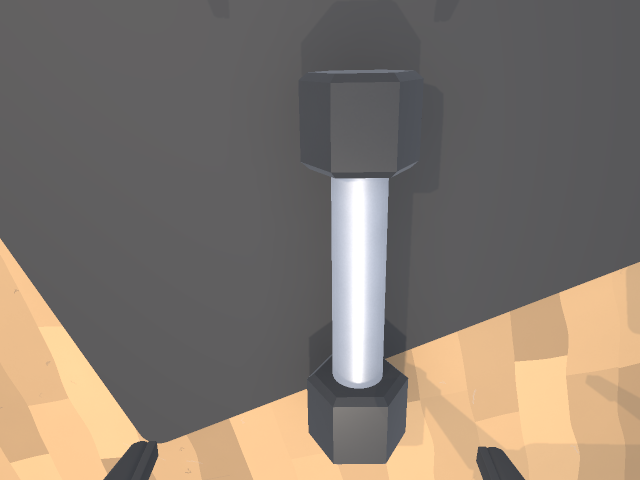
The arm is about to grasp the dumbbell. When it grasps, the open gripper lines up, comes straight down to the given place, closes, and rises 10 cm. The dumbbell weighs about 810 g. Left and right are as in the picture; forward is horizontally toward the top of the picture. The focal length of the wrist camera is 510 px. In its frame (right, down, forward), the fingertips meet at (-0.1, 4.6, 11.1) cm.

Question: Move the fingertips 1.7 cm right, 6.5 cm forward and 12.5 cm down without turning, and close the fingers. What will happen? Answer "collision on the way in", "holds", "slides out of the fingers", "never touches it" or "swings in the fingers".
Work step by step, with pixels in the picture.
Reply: Open fingertips: (276, 94) and (446, 97)
Their height above the table: 1.6 cm
Way in: clear.
The fingers overlap it by 2.6 cm from their tips.
Width at the pads: 4.8 cm
Once gripped, the pads press on it head-on.
Weight: about 810 g
Center of mass: (358, 278), 7.9 cm horizontally from the middle of where it's gripped
That's more twist than the pads can resist.
Answer: swings in the fingers

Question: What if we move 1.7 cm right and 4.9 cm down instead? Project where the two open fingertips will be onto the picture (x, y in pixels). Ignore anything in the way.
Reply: (261, 331) and (485, 334)

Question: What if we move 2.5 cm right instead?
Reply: (271, 448) and (590, 453)
